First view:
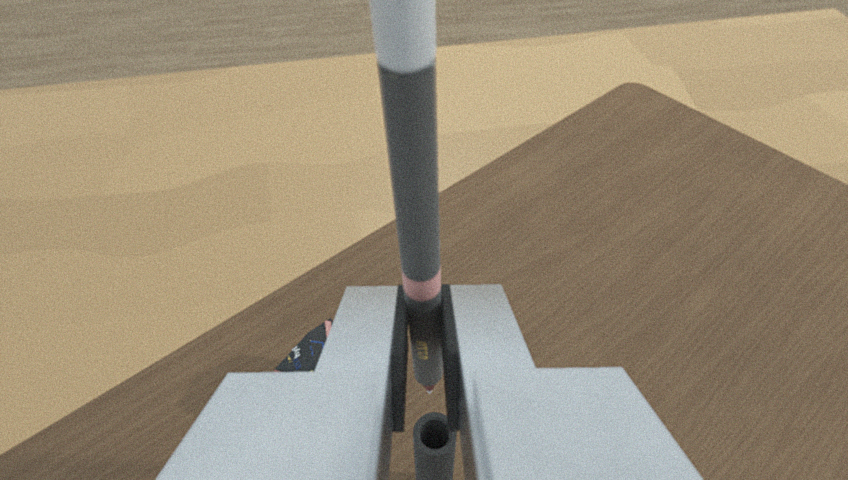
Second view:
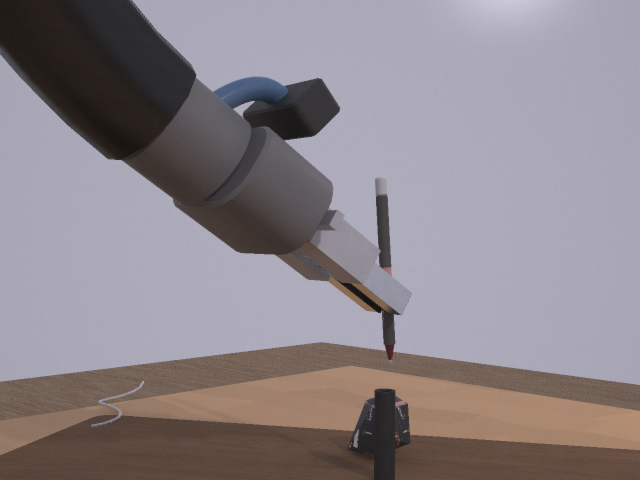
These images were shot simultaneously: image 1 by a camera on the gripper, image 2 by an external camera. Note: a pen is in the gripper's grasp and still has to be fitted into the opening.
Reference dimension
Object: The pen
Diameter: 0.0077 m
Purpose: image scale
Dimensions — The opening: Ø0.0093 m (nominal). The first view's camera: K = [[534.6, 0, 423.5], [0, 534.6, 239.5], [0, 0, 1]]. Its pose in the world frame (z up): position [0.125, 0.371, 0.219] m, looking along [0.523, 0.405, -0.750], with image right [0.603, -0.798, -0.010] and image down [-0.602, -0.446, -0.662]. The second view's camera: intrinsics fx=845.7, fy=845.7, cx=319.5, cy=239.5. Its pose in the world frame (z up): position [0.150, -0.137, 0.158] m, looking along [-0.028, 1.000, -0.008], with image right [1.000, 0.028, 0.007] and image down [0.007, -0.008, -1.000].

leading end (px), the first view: (429, 392)
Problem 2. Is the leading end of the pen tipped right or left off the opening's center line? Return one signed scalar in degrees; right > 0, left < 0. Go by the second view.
+3.4
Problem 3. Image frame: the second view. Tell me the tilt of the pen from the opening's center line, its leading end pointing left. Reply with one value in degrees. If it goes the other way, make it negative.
-3.4
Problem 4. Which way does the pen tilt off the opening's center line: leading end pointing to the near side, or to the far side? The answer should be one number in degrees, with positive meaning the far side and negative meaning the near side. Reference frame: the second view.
+1.0
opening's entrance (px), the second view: (384, 390)
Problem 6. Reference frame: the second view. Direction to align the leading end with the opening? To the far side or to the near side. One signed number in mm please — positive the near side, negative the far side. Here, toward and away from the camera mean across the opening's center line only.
+5
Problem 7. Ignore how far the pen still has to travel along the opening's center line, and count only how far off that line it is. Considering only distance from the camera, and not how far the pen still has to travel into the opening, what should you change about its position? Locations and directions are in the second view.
Move it closer to the camera
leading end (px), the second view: (390, 364)
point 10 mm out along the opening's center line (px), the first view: (434, 419)
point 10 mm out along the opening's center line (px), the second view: (385, 374)
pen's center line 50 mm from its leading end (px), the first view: (423, 301)
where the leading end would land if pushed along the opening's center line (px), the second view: (390, 389)
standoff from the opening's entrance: 16 mm
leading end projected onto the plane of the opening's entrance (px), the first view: (429, 414)
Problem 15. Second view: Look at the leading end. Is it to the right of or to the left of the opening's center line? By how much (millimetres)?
right, 4 mm
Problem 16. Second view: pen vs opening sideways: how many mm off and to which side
4 mm, right
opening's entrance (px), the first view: (434, 433)
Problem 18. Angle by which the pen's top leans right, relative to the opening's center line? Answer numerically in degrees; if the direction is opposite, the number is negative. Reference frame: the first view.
-1.4
